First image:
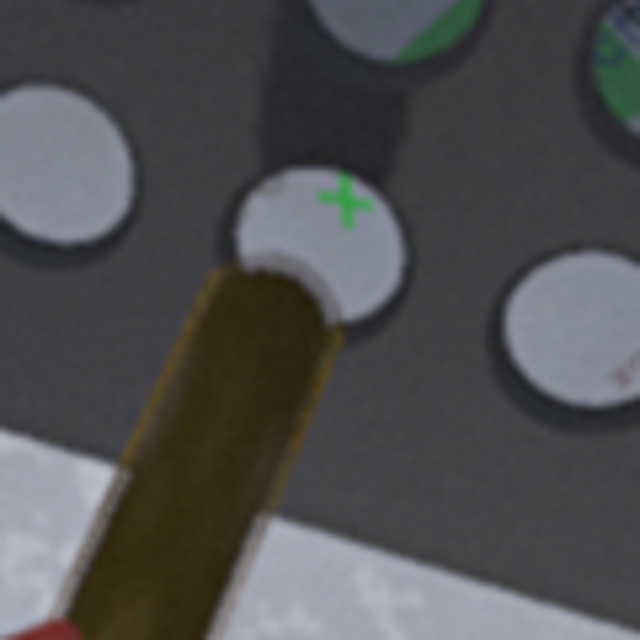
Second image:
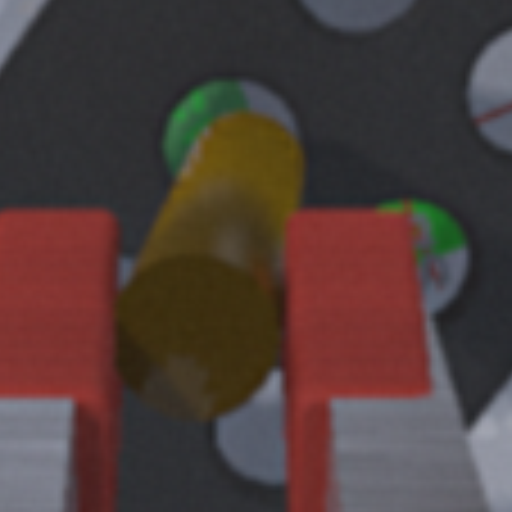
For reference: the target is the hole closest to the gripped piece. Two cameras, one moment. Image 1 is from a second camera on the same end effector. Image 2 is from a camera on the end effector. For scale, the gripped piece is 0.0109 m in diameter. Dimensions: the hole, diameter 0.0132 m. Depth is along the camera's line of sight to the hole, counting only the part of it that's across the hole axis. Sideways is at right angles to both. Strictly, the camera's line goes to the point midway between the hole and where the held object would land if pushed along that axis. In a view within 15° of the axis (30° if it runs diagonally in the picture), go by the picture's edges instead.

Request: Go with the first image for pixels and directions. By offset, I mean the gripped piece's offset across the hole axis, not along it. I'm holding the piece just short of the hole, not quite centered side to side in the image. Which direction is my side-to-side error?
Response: Leftward.
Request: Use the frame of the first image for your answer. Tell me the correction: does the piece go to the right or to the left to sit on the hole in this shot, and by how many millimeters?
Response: To the right, 0.9 millimeters
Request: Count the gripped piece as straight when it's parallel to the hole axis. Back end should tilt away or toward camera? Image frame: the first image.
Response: toward
